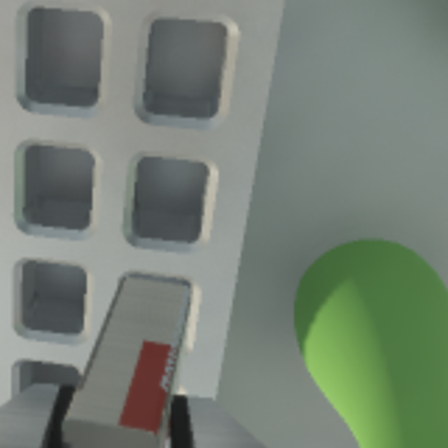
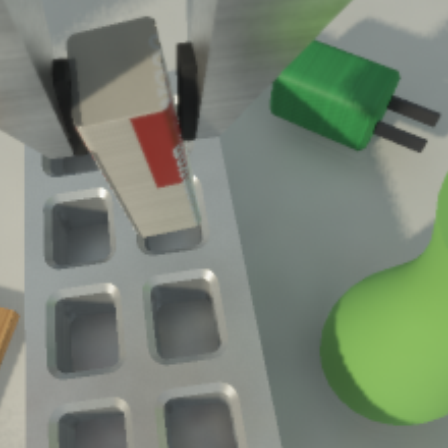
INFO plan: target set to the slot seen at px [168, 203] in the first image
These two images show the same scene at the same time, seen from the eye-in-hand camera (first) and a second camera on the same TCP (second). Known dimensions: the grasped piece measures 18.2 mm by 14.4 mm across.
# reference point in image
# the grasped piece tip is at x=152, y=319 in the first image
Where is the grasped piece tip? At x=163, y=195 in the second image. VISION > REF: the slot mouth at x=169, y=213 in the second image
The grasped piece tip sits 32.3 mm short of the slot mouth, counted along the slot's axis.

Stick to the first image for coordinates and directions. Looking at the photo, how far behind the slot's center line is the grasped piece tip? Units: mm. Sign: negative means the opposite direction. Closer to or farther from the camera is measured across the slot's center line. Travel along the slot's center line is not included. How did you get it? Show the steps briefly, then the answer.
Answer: The first image: tip at x=152, y=319, slot at x=168, y=203
The second image: tip at x=163, y=195, slot at x=169, y=213
Let g be the gap along the axis, d the offset away from the first image's camera, and s the offset to the right in the first image
s ≈ 0.0 mm
In the first image it looks 23.3 mm out along the axis: 0.37 g + 0.93 d = 23.3
In the second image it looks 4.3 mm out along the axis: 0.46 g - 0.88 d - 0.05 s = 4.3
Solving: g = 32.5 mm, d = 12.1 mm
So: 12.1
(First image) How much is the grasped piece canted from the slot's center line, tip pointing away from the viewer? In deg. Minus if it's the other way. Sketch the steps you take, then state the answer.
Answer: If it were straight, the grasped piece would be seen about 31° from end-on
It's seen about 34° from end-on
Its back end leans 34 - 31 = 3° away from the viewer, so its tip points toward the viewer
So: -3
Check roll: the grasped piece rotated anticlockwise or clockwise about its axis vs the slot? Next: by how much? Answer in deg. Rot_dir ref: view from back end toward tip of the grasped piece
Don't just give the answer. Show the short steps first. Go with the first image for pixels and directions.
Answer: Across its tip, its midline runs from x=117, y=314 to x=188, y=325
Matched to the slot, that would run from x=117, y=313 to x=188, y=325
So it's rolled about 1° anticlockwise
So: anticlockwise, 1°
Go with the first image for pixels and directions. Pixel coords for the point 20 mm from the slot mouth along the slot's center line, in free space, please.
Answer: x=163, y=239
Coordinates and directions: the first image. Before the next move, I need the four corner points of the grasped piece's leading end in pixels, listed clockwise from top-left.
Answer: x=119, y=275, x=193, y=286, x=184, y=362, x=115, y=350
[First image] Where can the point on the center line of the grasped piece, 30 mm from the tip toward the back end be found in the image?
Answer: x=124, y=415
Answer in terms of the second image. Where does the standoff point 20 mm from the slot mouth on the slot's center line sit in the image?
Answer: x=163, y=177
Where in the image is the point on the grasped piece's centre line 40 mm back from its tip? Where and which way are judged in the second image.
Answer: x=120, y=82
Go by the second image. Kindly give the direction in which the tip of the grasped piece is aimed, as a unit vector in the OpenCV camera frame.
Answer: [0.17, 0.39, 0.91]
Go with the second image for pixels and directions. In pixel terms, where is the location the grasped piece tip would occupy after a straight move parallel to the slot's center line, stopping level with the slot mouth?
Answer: x=174, y=252
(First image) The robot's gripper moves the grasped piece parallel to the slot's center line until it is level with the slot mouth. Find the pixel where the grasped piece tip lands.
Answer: x=162, y=250
